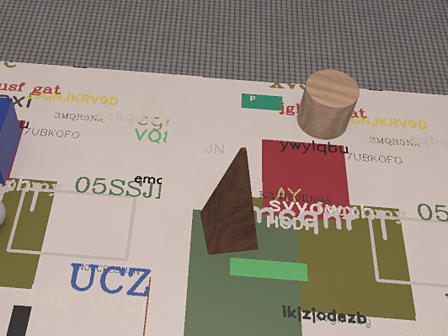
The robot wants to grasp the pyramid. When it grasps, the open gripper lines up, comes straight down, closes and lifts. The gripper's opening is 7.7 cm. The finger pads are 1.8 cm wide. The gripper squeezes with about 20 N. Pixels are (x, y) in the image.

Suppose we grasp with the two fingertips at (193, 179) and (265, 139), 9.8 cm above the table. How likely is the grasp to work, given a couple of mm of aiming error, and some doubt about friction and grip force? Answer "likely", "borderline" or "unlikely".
borderline
